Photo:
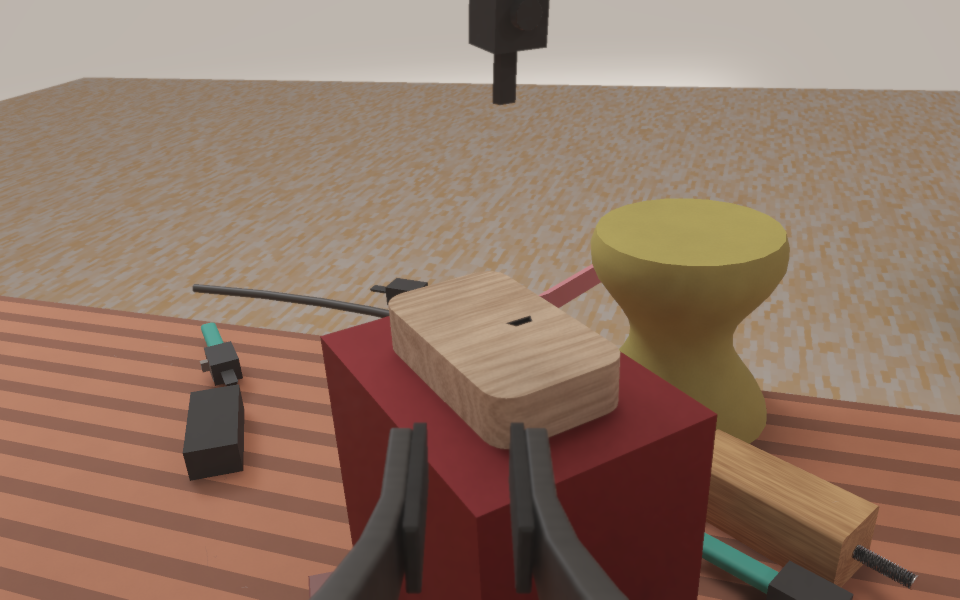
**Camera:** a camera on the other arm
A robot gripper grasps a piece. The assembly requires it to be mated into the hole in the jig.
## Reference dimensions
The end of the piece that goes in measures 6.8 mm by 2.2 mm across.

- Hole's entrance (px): x=521, y=321
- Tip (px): x=505, y=103
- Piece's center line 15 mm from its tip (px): x=507, y=44
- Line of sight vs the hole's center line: 62°
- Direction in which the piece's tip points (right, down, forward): [-0.01, 0.85, 0.52]
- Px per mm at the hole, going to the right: 3.3
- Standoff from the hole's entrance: 65.4 mm
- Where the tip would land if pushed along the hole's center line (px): x=512, y=322
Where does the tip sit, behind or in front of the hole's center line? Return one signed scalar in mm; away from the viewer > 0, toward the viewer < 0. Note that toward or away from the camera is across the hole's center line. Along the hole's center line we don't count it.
-0.7
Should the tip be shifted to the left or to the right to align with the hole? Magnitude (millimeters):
2.7 mm right
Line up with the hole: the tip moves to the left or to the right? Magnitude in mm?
2.7 mm right
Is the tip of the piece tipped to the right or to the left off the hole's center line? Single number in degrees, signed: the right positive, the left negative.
-4
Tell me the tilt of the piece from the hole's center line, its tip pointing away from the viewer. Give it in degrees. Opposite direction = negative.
4
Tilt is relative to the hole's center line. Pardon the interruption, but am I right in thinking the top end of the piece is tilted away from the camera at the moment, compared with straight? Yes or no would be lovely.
No
